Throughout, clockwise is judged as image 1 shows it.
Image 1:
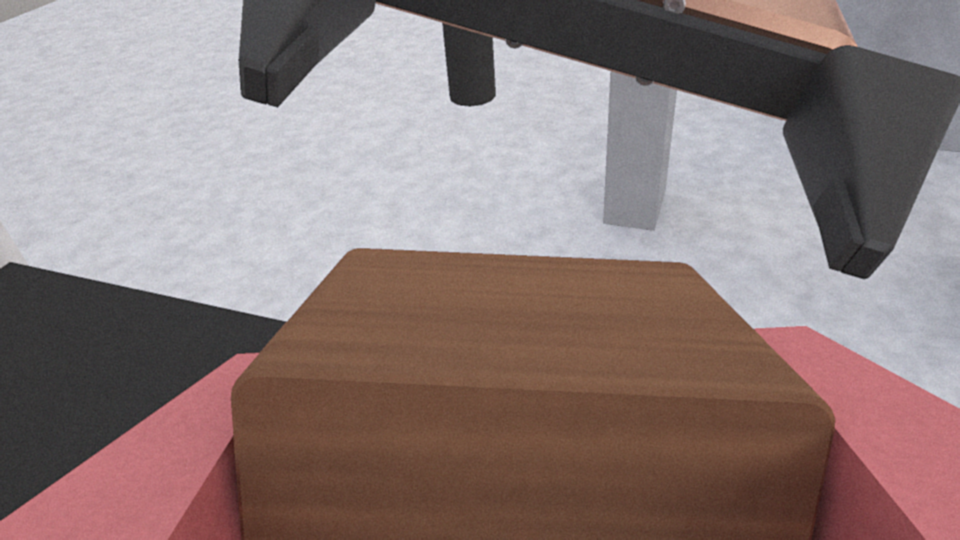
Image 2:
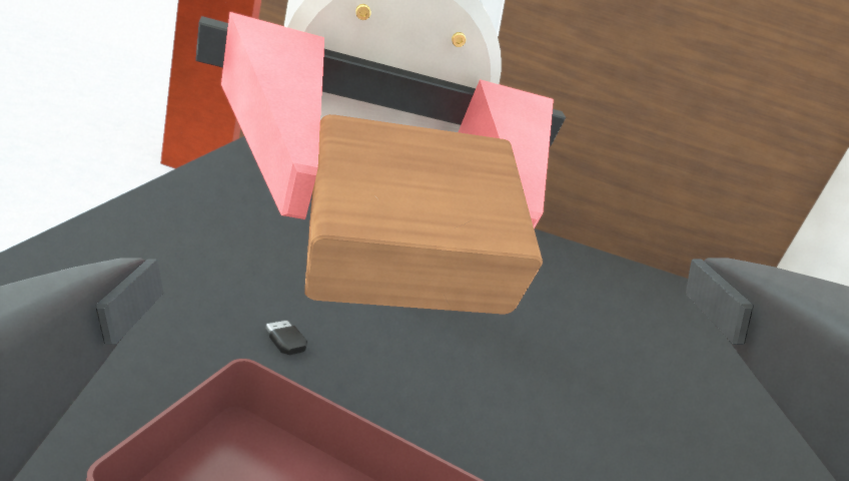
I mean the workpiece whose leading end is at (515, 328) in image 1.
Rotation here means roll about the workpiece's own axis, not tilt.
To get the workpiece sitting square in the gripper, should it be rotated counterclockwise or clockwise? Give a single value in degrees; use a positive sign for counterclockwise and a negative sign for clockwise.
+6
